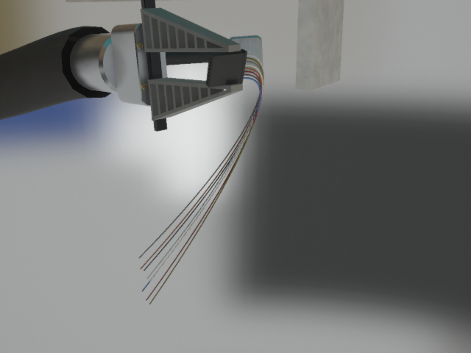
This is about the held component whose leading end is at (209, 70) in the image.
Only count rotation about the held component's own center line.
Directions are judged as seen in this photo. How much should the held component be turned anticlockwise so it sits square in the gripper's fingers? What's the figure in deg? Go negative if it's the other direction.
19
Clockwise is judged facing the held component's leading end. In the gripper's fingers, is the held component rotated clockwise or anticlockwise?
clockwise
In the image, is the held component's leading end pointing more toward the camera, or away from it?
toward
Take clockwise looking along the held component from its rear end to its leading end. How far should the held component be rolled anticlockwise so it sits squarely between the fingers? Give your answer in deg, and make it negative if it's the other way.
-19
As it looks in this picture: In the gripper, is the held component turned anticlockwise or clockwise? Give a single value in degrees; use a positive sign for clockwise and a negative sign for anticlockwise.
19
